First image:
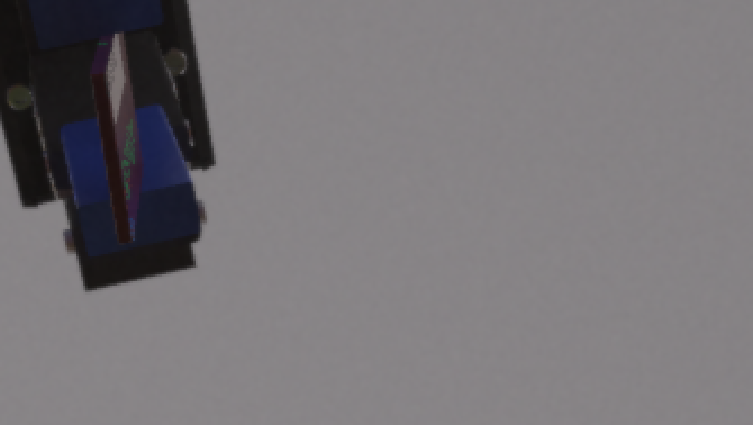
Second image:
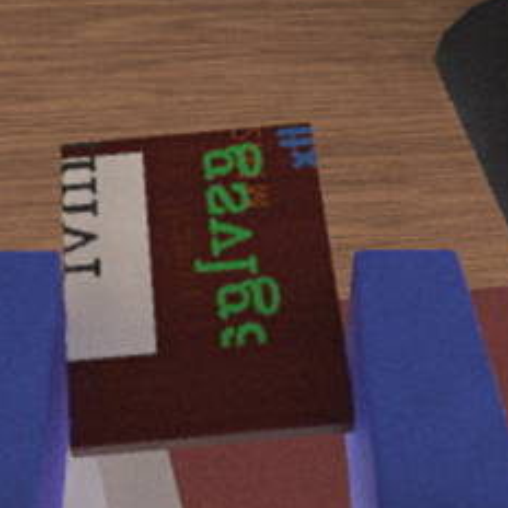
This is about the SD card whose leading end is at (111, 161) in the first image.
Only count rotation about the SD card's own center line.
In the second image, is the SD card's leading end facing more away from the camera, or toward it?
Away
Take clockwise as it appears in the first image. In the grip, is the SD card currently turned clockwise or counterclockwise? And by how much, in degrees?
Clockwise, 2 degrees
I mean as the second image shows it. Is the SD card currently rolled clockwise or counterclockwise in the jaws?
Counterclockwise
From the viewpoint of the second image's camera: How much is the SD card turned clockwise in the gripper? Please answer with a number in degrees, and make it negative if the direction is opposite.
-2
